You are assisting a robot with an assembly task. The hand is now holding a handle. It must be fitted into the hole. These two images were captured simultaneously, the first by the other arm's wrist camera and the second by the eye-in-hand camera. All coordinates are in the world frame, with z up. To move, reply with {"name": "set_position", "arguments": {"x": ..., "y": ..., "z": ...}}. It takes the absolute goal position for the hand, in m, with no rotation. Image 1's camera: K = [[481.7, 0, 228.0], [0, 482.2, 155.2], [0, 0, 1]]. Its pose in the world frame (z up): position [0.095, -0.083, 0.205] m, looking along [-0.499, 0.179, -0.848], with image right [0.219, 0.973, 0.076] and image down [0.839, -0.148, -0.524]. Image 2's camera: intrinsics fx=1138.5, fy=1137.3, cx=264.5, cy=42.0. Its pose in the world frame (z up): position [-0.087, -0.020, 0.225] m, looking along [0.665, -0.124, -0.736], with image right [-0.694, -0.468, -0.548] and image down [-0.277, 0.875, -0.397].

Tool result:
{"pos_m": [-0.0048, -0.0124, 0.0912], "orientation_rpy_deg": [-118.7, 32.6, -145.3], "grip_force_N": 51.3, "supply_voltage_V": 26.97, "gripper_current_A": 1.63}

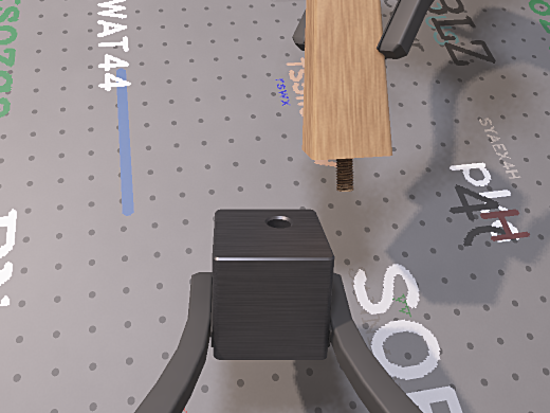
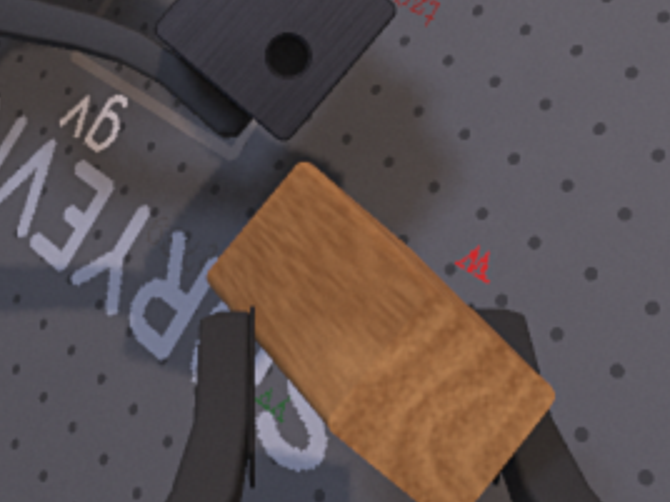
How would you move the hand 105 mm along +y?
{"name": "set_position", "arguments": {"x": -0.0048, "y": 0.0926, "z": 0.0912}}
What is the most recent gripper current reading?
1.63 A
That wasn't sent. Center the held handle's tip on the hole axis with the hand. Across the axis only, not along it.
{"name": "set_position", "arguments": {"x": 0.0066, "y": -0.0417, "z": 0.1044}}
